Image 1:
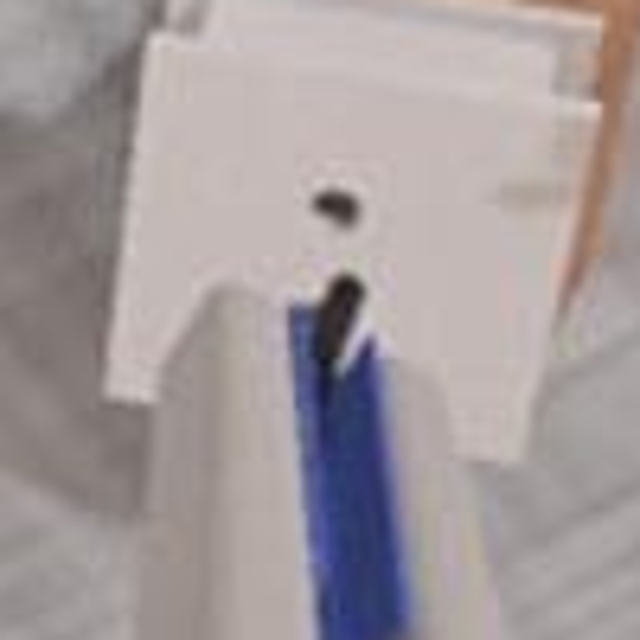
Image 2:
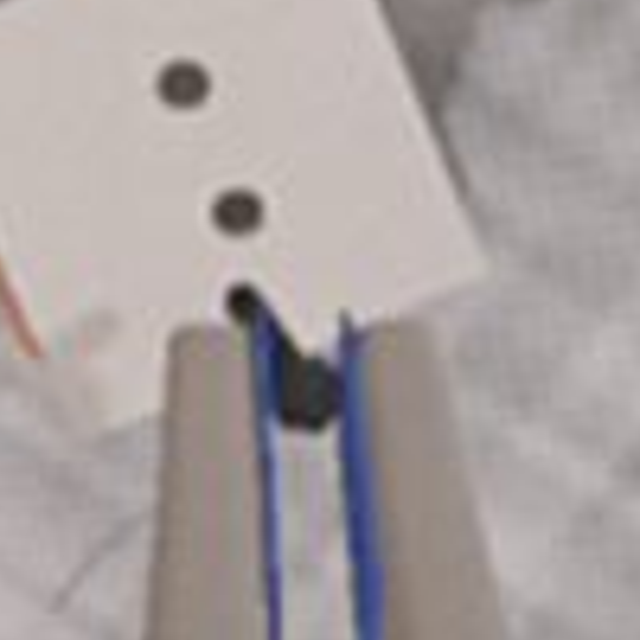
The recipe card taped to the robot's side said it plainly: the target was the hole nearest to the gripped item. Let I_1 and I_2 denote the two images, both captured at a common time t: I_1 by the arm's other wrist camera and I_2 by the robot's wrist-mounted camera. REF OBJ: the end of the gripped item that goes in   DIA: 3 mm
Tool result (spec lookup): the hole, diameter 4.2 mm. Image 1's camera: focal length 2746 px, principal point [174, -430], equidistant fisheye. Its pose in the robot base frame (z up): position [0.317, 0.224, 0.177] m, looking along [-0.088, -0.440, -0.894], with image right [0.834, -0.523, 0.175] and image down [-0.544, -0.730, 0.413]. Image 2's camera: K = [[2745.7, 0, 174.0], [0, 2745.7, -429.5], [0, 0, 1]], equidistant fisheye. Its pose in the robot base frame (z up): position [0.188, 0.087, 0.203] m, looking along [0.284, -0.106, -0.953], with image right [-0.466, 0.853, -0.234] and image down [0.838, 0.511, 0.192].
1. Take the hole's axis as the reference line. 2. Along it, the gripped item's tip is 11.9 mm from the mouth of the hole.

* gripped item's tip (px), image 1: [347, 288]
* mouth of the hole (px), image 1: [335, 212]
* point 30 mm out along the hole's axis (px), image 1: [288, 473]
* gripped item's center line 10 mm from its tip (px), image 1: [317, 367]
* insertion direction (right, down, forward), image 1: [0.15, -0.38, 0.91]
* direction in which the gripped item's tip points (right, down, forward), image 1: [0.26, -0.31, 0.91]
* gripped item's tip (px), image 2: [242, 300]
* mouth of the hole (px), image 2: [238, 214]
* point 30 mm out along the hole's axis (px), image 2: [280, 351]
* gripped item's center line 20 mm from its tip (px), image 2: [309, 401]
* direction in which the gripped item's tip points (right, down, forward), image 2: [-0.19, -0.08, 0.98]
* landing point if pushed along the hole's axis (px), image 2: [227, 249]
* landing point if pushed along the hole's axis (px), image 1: [363, 192]
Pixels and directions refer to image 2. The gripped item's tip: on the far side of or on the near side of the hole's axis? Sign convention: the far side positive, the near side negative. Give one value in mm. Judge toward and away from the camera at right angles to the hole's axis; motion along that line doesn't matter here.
2
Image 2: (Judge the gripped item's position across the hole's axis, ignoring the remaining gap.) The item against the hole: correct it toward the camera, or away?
toward the camera
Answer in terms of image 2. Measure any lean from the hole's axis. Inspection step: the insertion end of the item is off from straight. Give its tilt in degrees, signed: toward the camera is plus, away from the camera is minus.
2°
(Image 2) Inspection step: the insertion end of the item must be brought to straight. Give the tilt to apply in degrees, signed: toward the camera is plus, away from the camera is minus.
-2°
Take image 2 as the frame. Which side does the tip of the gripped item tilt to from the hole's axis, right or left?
left
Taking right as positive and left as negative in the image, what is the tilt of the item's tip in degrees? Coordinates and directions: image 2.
-7°
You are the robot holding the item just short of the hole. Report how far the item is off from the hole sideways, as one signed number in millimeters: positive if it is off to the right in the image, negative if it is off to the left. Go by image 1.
+2 mm
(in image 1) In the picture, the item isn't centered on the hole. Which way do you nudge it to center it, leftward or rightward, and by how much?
Leftward, 2 mm
